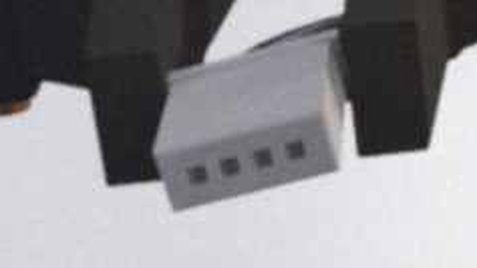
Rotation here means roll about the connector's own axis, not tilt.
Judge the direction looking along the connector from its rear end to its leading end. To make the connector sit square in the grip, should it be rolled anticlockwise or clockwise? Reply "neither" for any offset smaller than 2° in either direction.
anticlockwise
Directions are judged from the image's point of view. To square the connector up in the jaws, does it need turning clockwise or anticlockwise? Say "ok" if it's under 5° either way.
clockwise
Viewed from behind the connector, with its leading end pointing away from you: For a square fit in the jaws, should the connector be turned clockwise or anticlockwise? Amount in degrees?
8° anticlockwise
